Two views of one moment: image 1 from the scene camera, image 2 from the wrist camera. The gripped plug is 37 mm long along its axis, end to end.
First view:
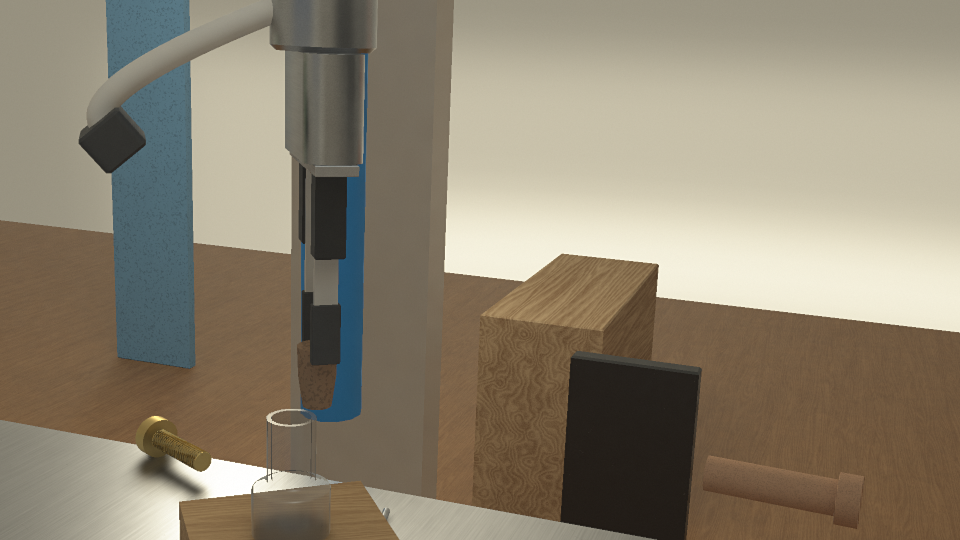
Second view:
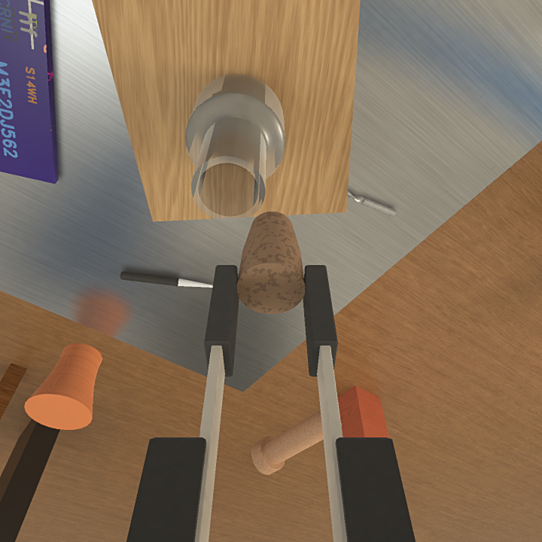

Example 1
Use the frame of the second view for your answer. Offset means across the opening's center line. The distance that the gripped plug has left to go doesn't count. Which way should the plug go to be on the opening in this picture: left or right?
left
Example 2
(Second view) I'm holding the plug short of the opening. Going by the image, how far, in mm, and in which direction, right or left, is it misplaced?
18.4 mm, right
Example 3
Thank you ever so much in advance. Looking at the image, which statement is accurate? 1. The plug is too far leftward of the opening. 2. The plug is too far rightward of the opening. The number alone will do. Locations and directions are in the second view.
2
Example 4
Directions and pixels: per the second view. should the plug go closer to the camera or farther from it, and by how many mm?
closer to the camera, 16.2 mm
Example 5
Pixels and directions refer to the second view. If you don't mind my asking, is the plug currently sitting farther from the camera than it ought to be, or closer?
farther
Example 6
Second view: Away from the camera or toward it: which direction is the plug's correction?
Toward the camera.
